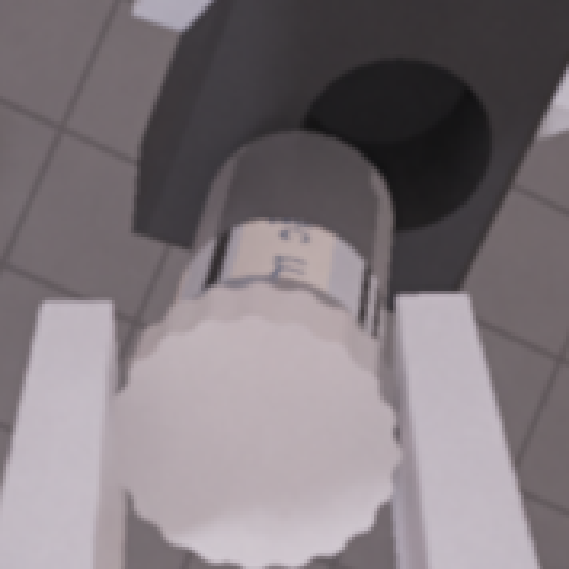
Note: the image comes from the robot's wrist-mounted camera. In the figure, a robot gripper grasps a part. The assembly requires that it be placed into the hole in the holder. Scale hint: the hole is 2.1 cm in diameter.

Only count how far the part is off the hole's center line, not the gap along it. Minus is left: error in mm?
-10.9 mm
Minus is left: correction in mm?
10.9 mm
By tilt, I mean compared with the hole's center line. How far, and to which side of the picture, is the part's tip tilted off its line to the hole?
6° to the right
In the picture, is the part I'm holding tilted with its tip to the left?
No
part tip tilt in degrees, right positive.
6
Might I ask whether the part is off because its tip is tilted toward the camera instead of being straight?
No
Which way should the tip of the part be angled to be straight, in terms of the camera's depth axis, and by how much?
Toward the camera, 6°
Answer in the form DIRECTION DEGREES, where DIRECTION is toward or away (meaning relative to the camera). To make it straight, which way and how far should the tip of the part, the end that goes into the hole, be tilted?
toward 6
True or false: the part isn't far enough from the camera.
False
